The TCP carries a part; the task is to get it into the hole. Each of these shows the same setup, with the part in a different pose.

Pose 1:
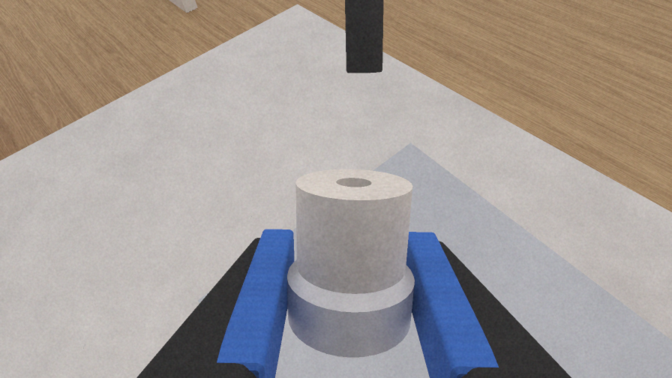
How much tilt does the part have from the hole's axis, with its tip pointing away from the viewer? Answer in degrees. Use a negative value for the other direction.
5
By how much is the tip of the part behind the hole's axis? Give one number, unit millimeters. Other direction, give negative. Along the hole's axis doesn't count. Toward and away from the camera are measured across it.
-2.3
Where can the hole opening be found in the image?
[353, 182]
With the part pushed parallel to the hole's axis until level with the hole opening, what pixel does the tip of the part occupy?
[359, 186]
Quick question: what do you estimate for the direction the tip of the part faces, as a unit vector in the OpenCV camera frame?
[0.03, 0.93, 0.36]
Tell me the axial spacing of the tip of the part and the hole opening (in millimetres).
15.3 mm

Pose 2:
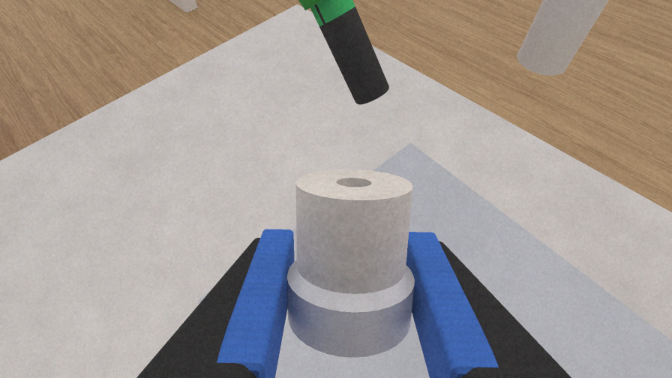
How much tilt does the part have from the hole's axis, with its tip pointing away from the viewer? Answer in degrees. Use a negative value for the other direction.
15
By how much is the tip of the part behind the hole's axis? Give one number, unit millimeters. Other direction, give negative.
-3.6
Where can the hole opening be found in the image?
[353, 182]
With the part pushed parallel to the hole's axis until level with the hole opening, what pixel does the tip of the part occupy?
[368, 189]
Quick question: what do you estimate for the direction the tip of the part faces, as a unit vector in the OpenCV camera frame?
[0.45, 0.78, 0.43]
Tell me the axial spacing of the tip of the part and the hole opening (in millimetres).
12.4 mm

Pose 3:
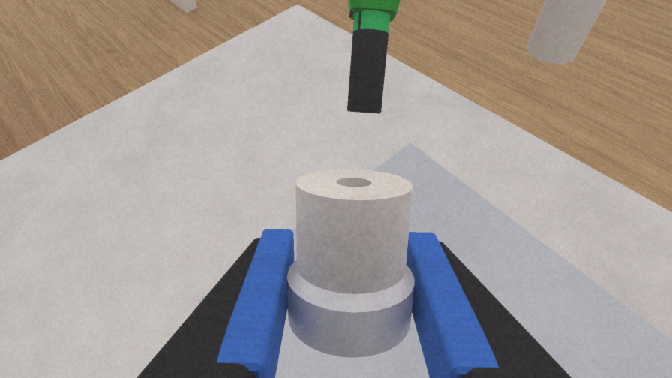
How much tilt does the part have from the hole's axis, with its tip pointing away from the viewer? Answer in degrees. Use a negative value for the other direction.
-4
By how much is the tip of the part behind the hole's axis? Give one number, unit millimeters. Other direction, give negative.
-0.9
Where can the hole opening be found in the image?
[353, 182]
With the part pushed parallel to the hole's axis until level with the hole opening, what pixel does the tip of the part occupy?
[360, 184]
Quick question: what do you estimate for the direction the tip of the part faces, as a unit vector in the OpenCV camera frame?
[-0.07, 0.97, 0.21]
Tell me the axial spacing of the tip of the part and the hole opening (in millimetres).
10.1 mm

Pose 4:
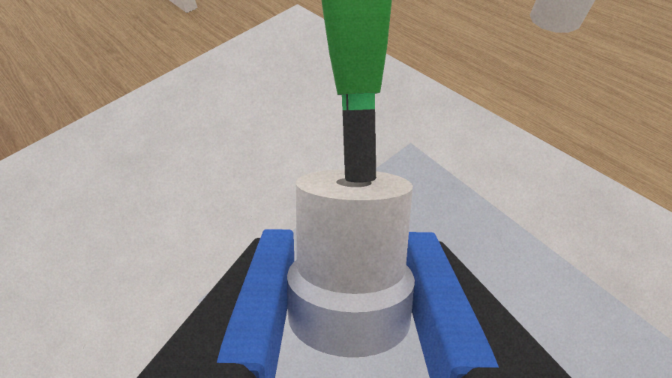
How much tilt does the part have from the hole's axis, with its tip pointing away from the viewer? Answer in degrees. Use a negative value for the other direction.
-3
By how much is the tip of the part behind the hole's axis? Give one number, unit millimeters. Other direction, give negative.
0.6
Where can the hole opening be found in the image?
[353, 182]
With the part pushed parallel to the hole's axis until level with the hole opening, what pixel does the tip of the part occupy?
[360, 181]
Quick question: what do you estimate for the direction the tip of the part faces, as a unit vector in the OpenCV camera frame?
[0.04, 0.97, 0.23]
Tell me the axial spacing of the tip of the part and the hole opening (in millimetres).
0.3 mm
